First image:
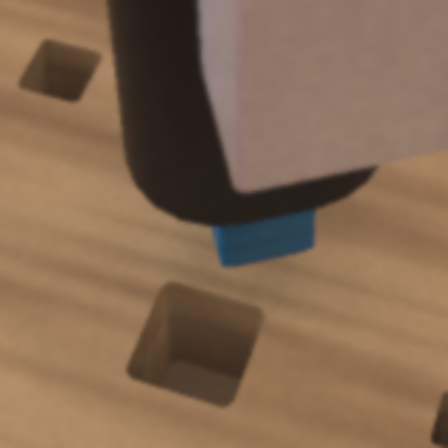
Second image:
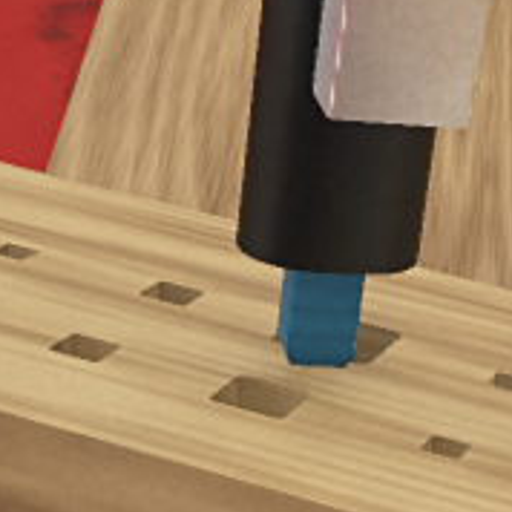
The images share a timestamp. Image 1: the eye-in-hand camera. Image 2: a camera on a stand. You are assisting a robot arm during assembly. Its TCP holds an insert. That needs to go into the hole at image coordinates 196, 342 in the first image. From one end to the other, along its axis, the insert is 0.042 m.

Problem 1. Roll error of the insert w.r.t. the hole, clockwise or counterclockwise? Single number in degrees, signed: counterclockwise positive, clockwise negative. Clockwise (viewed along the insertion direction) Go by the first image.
32

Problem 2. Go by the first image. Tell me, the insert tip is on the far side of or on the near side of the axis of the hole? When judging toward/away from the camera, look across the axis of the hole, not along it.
far side

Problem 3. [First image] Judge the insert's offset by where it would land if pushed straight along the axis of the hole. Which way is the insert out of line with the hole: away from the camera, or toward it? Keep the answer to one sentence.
It is out of line away from the camera.
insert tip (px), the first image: (257, 227)
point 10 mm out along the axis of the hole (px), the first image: (190, 264)
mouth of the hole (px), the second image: (261, 396)
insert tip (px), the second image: (313, 355)
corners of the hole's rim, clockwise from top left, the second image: (206, 399), (241, 373), (314, 393), (281, 420)
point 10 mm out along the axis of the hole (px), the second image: (272, 301)
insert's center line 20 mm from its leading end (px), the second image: (337, 169)
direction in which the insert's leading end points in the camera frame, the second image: [-0.14, 0.94, 0.33]
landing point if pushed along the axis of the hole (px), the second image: (311, 370)
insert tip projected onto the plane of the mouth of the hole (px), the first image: (258, 240)

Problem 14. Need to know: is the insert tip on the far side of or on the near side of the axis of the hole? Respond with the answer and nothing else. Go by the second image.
far side

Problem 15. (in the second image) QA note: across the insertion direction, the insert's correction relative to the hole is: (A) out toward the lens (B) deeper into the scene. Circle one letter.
A

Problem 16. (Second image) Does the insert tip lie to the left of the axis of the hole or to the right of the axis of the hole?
right

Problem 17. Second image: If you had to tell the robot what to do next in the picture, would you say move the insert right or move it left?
I'd say move it left.
